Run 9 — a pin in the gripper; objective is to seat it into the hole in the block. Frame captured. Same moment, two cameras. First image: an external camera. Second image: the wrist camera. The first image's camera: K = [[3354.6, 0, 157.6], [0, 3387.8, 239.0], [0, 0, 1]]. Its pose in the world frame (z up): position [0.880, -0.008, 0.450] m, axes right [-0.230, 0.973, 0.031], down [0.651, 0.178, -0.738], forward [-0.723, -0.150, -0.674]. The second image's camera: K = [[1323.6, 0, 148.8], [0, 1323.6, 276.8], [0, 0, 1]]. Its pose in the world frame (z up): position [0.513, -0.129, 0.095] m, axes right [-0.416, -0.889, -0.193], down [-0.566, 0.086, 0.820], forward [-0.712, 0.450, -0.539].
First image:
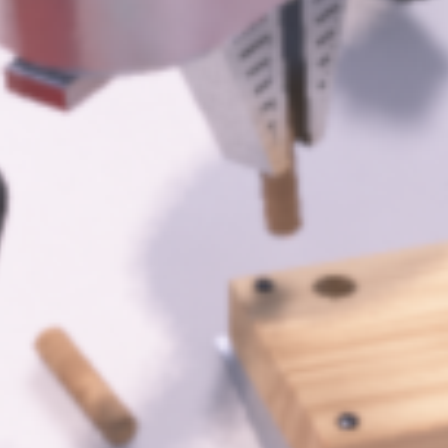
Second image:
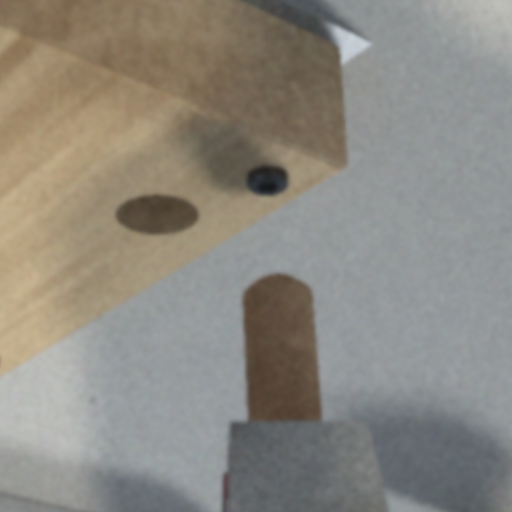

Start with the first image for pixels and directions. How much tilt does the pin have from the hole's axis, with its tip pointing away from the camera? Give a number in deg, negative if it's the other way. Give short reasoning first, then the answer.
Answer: Tip at (284, 231)
10 mm back along its center line: (279, 187)
If it were straight, that would be at (283, 184)
The difference has a component of 2.1 px nearer to the camera
At about 2.6 px/mm, that's 2.1 / 2.6 = 0.8 mm
Its back end leans asin(0.8 / 10) = 5° that way, so its tip points further from the camera
Answer: 5
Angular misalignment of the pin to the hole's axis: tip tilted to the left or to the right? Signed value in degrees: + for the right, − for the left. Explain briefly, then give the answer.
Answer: Tip at (284, 231)
10 mm back along its center line: (279, 187)
If it were straight, that would be at (283, 184)
The difference has a component of 3.9 px to the left
At about 5.31 px/mm, that's 3.9 / 5.31 = 0.7 mm
Its back end leans asin(0.7 / 10) = 4° that way, so its tip points to the right
Answer: 4
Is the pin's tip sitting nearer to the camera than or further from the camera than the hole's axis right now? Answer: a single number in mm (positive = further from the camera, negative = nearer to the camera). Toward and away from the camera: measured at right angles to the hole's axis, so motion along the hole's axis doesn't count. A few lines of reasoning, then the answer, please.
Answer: The first image: tip at (284, 231), hole at (334, 286)
The second image: tip at (276, 285), hole at (157, 215)
Let g be the gap along the axis, d the offset away from the first image's camera, and s the offset to the right in the first image
s ≈ -9.4 mm
In the first image it looks 10.4 mm out along the axis: 0.86 g + 0.51 d = 10.4
In the second image it looks 12.0 mm across the axis (right is positive): 0.6 d - 0.8 s = 12.0
Solving: g = 7.7 mm, d = 7.5 mm
Answer: 7.5
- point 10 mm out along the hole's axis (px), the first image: (334, 240)
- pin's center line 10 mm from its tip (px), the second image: (282, 374)
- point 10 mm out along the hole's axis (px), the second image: (156, 303)
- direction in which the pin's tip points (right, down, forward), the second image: [0.00, -0.85, 0.53]
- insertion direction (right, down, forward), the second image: [0.01, -0.90, 0.43]
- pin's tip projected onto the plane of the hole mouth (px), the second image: (274, 217)
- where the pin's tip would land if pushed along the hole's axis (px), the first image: (285, 267)
